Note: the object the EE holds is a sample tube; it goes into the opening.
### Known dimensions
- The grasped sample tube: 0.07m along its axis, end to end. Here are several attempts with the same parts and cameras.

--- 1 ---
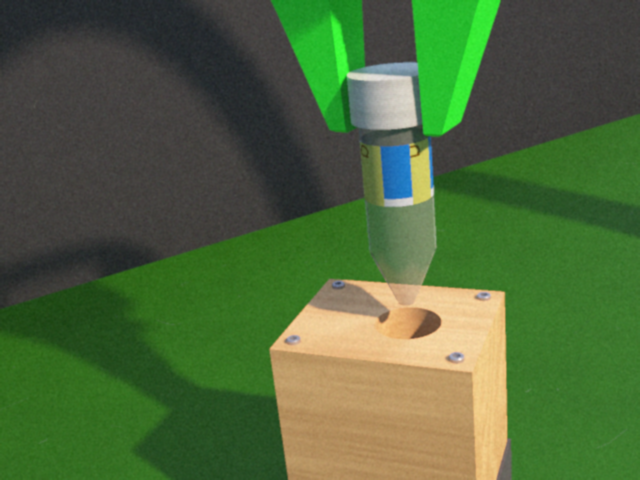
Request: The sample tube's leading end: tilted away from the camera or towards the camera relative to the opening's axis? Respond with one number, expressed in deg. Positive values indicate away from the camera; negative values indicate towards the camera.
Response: 0
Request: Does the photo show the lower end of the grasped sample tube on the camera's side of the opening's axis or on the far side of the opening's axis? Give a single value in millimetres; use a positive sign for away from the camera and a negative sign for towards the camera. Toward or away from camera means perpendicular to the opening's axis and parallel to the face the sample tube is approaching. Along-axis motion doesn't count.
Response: 0.0
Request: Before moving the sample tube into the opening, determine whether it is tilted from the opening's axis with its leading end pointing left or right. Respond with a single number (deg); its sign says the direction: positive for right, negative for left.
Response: 0
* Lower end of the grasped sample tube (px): (406, 302)
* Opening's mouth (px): (407, 322)
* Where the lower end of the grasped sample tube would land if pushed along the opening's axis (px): (407, 322)

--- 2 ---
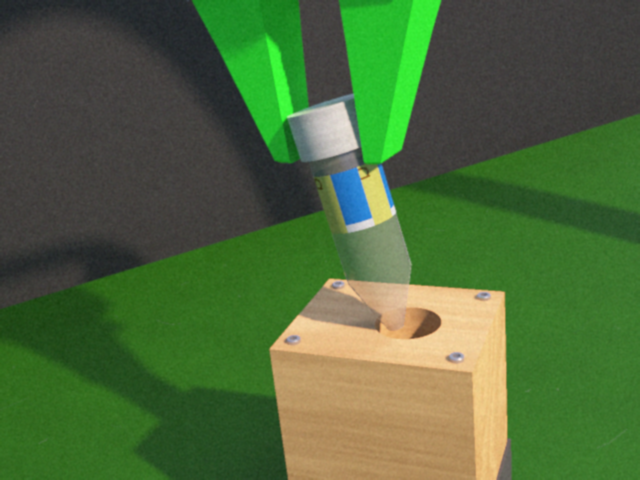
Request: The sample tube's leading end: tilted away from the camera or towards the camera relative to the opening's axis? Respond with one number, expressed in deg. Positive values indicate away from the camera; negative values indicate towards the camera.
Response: -7
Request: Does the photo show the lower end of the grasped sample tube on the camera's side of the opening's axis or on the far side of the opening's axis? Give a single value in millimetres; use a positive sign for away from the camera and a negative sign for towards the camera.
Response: -3.9
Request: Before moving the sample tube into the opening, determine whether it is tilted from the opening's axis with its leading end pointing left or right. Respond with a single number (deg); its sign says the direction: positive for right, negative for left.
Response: 12
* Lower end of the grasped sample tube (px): (395, 327)
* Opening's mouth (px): (407, 322)
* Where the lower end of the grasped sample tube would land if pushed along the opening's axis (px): (396, 329)

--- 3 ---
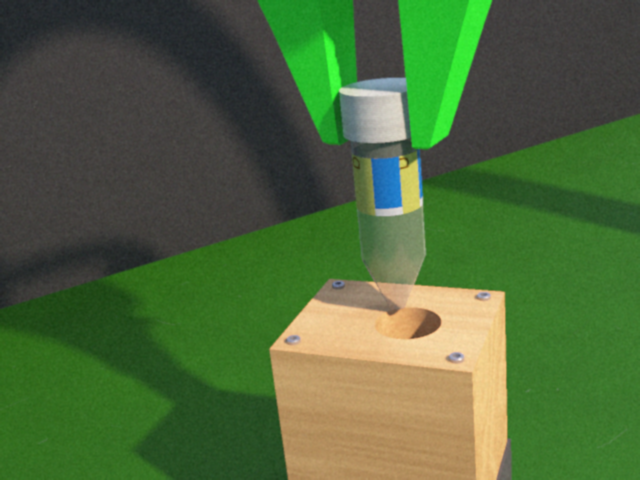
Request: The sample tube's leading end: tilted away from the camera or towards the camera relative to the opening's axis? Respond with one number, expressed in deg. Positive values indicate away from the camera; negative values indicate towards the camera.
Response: 0
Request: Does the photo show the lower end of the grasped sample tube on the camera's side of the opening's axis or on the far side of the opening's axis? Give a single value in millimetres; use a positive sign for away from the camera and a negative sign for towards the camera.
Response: 8.3
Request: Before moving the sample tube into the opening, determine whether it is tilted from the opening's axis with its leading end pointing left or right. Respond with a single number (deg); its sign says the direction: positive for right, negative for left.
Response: 0
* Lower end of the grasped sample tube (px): (397, 306)
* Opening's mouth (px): (407, 322)
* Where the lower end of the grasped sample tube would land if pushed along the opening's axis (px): (397, 310)

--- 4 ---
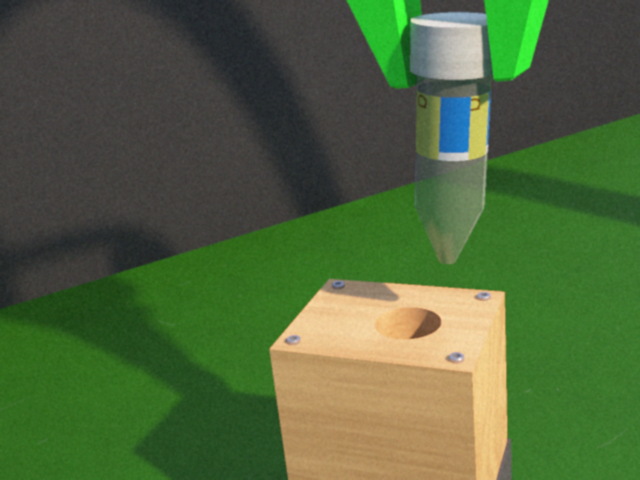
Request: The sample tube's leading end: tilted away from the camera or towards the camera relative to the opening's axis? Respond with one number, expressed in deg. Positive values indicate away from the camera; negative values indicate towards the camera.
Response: 2
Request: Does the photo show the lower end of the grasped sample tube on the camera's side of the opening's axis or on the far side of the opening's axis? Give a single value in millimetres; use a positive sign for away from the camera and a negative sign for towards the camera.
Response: 1.5
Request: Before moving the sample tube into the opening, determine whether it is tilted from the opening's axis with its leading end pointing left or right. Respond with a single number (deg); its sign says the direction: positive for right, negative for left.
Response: -4
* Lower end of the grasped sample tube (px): (447, 260)
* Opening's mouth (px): (407, 322)
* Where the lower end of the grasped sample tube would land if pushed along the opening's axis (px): (449, 318)

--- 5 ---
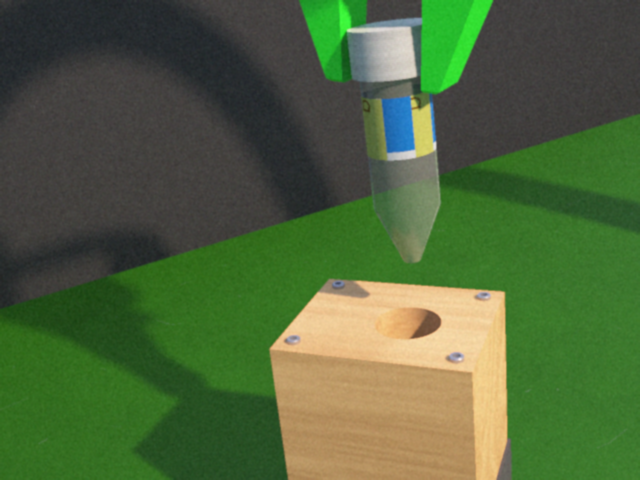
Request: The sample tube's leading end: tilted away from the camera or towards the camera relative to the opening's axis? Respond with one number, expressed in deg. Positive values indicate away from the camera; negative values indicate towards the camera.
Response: -1
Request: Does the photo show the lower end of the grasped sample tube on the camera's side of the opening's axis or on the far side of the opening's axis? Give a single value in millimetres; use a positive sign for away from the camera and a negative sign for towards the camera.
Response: 5.4
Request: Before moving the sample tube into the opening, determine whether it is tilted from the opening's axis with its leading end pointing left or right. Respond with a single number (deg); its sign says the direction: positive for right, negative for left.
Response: 2
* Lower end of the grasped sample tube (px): (412, 260)
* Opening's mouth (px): (407, 322)
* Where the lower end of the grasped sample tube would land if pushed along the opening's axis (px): (415, 314)
